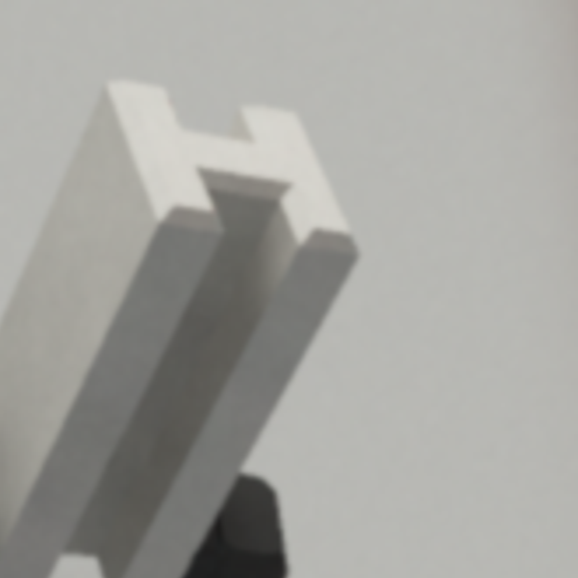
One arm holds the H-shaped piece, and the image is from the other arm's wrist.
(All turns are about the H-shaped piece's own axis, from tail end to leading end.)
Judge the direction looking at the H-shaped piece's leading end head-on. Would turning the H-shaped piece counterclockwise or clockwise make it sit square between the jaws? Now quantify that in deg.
7 degrees clockwise

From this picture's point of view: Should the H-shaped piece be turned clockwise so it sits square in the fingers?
yes

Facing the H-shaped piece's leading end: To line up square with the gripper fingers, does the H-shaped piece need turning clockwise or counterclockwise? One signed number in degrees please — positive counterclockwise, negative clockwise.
-7

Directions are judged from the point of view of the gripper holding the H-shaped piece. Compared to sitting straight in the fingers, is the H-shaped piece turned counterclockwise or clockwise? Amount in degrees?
7 degrees clockwise
